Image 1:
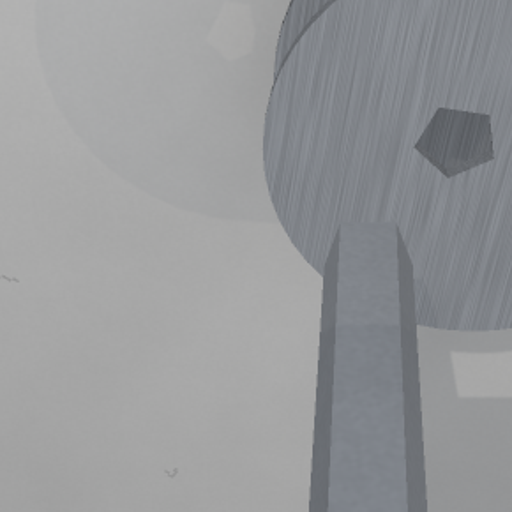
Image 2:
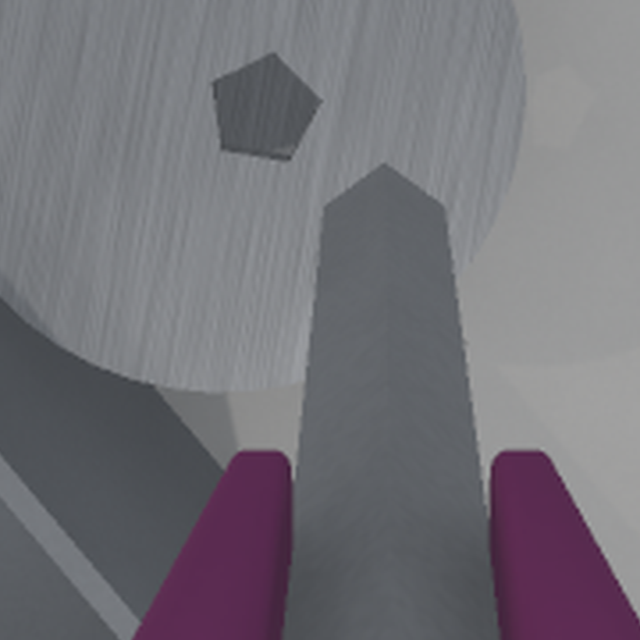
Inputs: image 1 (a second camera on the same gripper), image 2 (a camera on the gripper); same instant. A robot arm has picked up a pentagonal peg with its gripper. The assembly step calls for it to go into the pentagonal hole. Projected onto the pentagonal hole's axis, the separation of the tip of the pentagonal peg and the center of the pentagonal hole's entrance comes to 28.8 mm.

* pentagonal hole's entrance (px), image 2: x=263, y=109
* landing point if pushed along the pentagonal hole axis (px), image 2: x=385, y=130
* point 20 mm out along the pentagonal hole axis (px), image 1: x=470, y=223

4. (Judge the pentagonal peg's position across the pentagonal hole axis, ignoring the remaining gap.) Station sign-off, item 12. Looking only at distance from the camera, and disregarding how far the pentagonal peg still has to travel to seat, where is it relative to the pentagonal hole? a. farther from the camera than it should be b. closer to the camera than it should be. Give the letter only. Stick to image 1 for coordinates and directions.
b

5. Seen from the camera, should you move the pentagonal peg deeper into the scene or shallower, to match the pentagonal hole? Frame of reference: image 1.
Deeper
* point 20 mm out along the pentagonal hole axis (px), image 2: x=244, y=167
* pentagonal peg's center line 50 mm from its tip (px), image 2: x=389, y=559
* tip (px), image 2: x=384, y=224
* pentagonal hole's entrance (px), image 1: x=456, y=141
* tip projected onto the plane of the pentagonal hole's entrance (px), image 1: x=366, y=129
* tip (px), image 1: x=368, y=252

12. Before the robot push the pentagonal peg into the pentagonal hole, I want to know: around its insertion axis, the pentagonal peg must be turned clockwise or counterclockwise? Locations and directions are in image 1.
Clockwise
